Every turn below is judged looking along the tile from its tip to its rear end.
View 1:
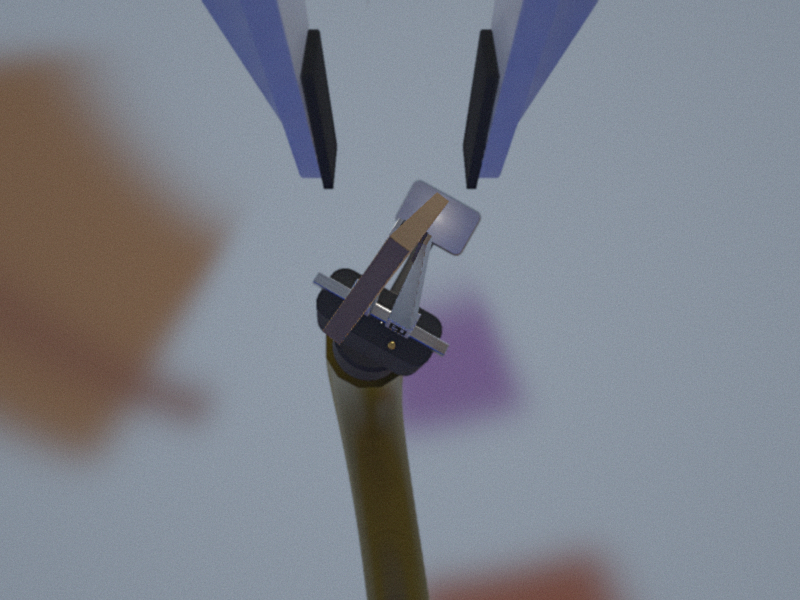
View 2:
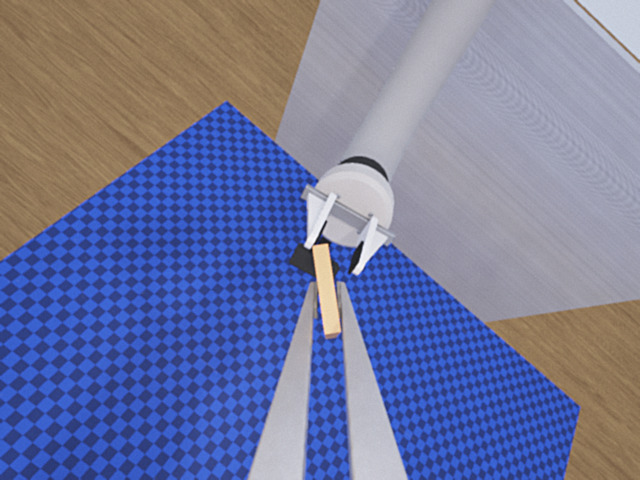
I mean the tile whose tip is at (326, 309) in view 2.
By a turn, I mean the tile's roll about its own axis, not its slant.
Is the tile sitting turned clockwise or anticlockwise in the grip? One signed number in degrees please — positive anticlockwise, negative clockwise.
-8
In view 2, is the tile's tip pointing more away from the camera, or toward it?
away
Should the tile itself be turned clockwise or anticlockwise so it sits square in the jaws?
anticlockwise
